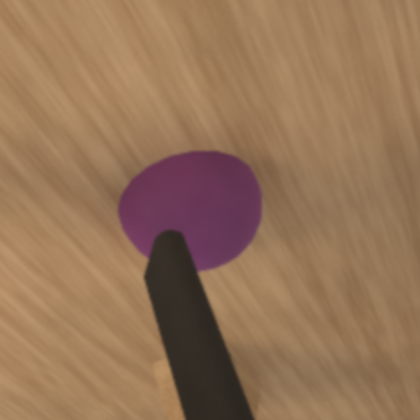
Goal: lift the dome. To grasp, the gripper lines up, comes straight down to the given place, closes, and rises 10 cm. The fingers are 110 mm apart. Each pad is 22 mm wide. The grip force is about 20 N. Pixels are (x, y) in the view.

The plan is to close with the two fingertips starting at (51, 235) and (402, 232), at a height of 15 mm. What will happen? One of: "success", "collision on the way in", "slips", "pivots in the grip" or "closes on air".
slips
